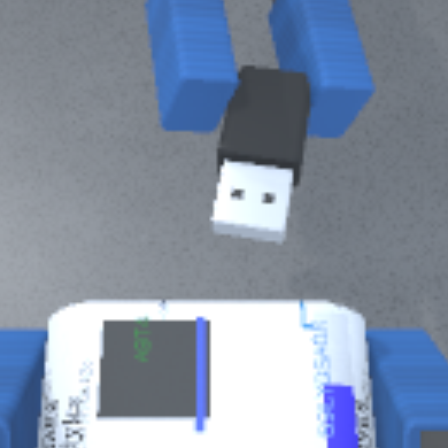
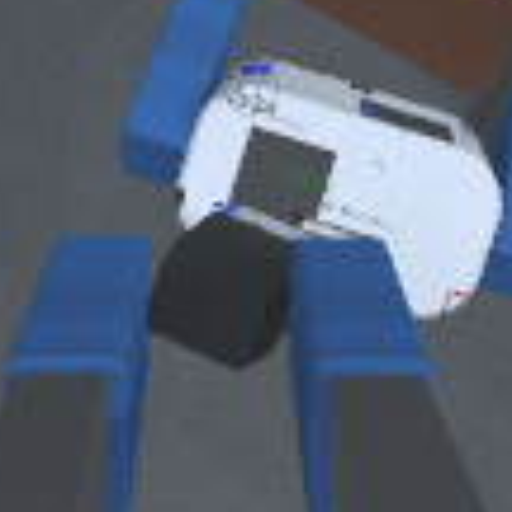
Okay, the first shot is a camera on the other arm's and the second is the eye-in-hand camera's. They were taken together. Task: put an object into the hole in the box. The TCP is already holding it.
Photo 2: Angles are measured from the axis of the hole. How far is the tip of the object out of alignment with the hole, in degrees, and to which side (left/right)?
11 degrees, right
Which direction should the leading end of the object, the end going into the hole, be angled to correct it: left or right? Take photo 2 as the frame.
left
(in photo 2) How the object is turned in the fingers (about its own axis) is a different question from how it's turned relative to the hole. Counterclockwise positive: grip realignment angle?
+18°
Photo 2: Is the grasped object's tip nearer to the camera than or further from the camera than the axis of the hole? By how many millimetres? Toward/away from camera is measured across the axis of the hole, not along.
4.6 mm nearer
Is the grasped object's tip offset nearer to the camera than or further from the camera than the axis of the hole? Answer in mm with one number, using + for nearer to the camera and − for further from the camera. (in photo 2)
4.6
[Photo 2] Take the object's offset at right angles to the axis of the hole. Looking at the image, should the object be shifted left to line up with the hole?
No
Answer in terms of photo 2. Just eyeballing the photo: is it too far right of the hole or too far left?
It's too far left.
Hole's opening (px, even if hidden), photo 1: x=199, y=340
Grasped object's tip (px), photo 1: x=247, y=232
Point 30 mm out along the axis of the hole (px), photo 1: x=200, y=175
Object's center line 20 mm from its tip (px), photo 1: x=265, y=132
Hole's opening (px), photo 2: x=331, y=241
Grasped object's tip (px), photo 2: x=278, y=237
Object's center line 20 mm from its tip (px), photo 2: x=234, y=283
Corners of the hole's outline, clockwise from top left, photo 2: x=295, y=212, x=377, y=238, x=366, y=270, x=285, y=243
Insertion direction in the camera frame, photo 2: [0.12, -0.10, 0.99]
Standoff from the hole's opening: 17.3 mm
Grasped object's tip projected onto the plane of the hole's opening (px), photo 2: x=287, y=202
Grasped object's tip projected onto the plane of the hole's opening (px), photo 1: x=250, y=333
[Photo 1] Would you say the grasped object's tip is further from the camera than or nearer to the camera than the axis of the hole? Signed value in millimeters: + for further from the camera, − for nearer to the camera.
-3.4
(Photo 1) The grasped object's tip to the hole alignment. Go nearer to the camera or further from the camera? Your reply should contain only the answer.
Further
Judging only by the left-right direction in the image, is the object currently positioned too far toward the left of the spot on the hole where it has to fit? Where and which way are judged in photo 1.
No
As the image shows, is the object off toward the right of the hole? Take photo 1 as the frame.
Yes
